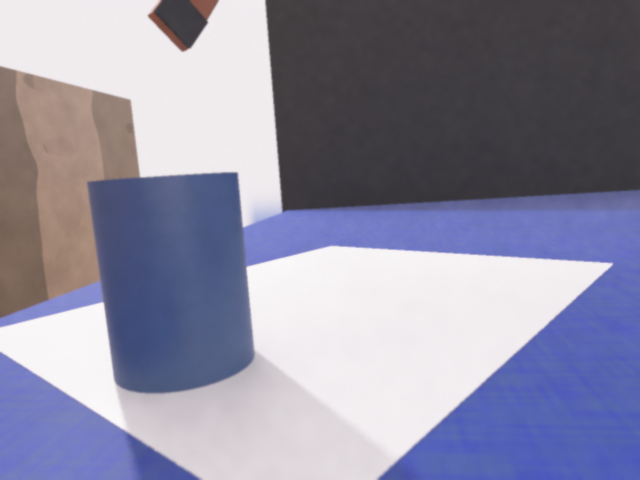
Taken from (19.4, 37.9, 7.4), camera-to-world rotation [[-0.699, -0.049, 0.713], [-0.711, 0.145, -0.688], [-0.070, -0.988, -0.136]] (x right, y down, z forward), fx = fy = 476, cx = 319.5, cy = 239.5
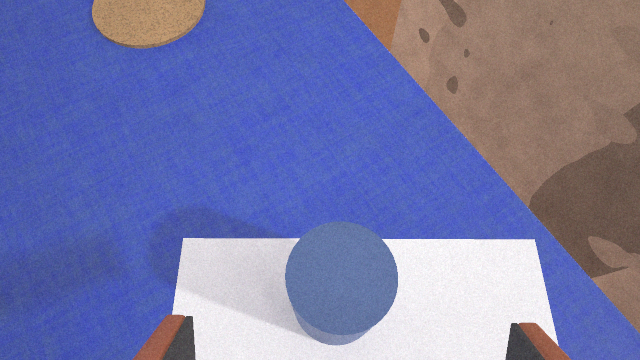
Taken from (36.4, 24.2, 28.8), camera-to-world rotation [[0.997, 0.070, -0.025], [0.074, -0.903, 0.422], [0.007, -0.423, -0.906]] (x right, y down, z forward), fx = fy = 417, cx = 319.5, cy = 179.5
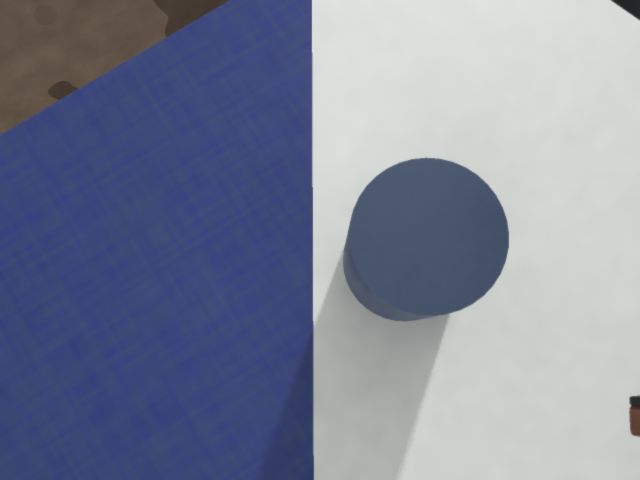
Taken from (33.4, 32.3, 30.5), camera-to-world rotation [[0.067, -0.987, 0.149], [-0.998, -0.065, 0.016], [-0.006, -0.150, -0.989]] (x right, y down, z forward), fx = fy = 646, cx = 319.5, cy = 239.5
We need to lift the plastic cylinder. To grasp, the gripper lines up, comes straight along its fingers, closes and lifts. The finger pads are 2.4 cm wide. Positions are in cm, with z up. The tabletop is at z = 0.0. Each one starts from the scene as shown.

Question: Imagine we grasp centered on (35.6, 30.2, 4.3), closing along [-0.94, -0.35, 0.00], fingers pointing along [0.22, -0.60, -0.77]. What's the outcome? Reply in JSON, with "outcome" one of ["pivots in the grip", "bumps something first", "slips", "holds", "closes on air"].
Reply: {"outcome": "holds"}

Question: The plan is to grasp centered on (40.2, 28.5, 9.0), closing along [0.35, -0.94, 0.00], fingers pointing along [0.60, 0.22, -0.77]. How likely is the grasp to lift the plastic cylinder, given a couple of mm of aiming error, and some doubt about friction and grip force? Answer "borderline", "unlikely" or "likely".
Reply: unlikely

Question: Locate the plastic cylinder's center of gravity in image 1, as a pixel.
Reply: (176, 272)
